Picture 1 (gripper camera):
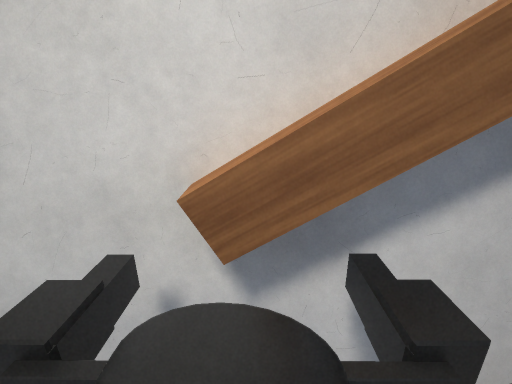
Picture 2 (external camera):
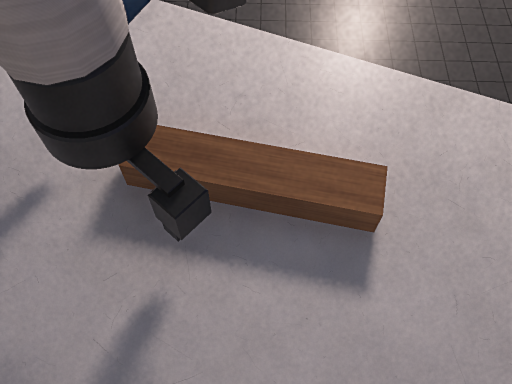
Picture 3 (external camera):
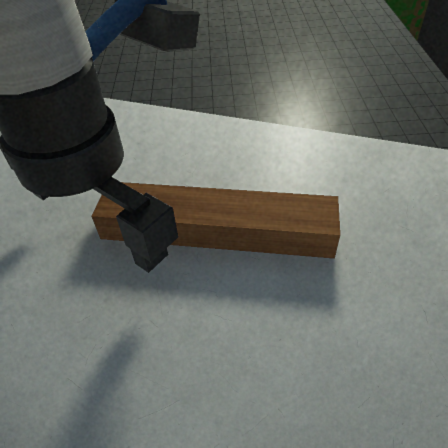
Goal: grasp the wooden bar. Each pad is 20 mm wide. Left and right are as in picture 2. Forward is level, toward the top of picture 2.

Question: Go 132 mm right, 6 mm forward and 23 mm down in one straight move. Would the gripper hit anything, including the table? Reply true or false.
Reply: true
